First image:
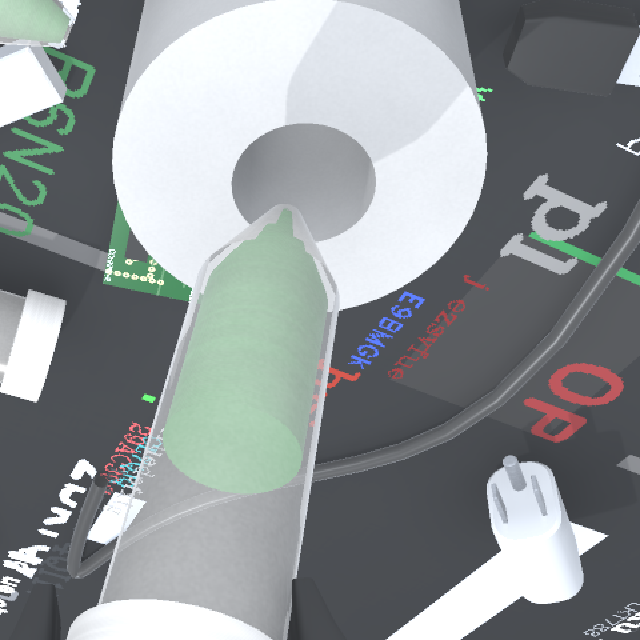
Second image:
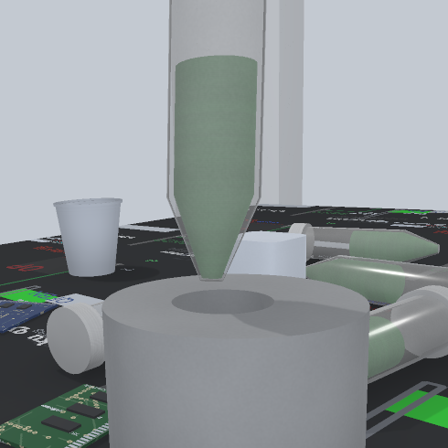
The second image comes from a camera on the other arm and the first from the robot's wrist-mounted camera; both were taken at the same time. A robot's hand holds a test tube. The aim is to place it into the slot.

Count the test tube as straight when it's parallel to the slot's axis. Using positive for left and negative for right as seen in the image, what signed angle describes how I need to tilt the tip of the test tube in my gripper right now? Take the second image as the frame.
-2.1°

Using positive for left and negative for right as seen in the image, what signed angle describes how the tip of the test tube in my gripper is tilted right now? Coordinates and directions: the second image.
2.1°

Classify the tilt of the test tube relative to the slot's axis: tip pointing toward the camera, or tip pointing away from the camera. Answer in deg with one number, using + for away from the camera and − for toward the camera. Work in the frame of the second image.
-6.8

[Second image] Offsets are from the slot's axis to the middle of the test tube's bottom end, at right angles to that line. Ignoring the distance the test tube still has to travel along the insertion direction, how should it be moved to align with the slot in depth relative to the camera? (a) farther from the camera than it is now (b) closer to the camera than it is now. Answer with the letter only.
b
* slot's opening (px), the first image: (303, 186)
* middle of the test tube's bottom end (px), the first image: (285, 217)
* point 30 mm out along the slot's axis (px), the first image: (302, 288)
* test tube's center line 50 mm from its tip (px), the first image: (242, 402)
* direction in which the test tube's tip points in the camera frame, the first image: [0.20, -0.75, 0.64]
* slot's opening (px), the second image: (222, 300)
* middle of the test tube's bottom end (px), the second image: (211, 280)
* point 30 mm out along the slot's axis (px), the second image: (220, 194)
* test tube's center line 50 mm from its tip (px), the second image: (215, 103)
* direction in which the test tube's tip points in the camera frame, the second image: [0.00, 1.00, 0.09]
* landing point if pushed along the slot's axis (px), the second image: (211, 297)
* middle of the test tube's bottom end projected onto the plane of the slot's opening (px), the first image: (285, 202)
